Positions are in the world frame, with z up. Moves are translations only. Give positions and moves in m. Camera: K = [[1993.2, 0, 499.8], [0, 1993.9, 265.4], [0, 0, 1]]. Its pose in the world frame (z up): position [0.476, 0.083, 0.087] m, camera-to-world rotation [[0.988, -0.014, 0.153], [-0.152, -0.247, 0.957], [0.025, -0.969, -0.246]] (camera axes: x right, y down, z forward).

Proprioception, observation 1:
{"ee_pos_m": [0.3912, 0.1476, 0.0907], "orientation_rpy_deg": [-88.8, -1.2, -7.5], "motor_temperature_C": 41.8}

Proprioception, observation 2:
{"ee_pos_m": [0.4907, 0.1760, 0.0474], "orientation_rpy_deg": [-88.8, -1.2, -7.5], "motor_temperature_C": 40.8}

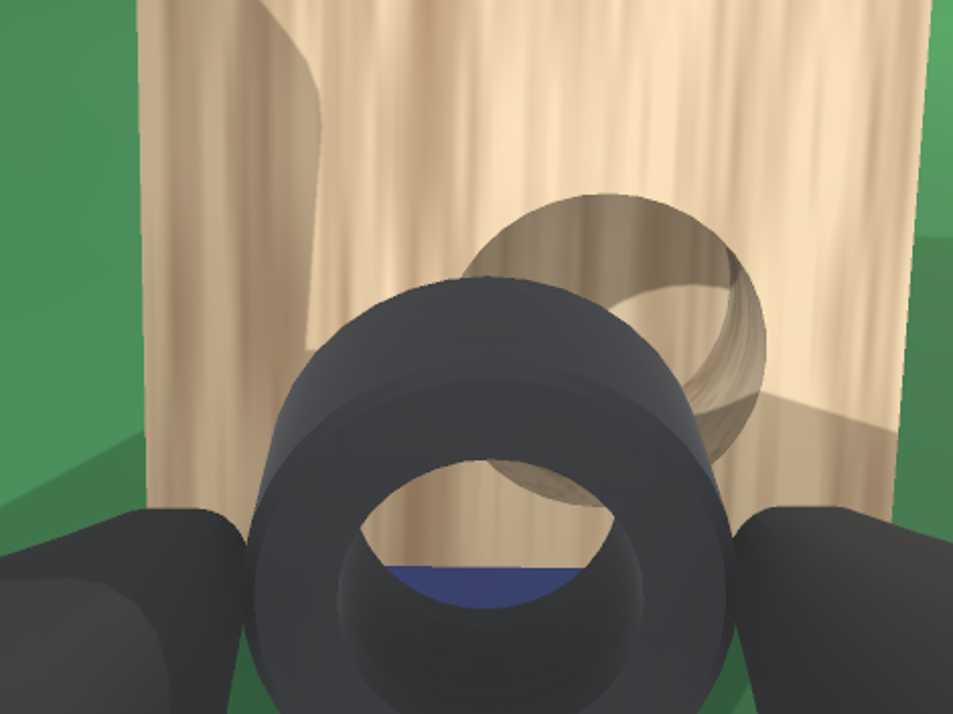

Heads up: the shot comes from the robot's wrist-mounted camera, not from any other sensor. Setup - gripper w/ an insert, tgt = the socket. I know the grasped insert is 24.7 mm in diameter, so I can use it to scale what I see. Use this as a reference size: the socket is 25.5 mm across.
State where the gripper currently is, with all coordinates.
[0.4907, 0.1760, 0.0474]
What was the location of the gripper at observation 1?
[0.3912, 0.1476, 0.0907]
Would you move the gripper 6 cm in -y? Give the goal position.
[0.4907, 0.1160, 0.0474]
